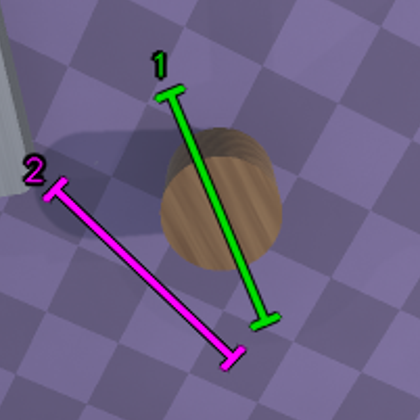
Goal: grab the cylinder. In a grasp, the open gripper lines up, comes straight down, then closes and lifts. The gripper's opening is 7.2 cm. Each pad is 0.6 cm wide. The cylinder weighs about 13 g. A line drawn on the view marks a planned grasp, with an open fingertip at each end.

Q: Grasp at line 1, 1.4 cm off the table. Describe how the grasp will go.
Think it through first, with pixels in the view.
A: Open fingertips: (170, 93) and (265, 321)
Way in: clear.
The fingers overlap it by 1.4 cm from their tips.
Width at the pads: 3.0 cm
Once gripped, the pads press on it head-on.
Weight: about 13 g
Center of mass: (220, 195), 0.2 cm horizontally from the middle of where it's gripped
The pads can hold that.
Answer: It's held firmly, and lifts cleanly.
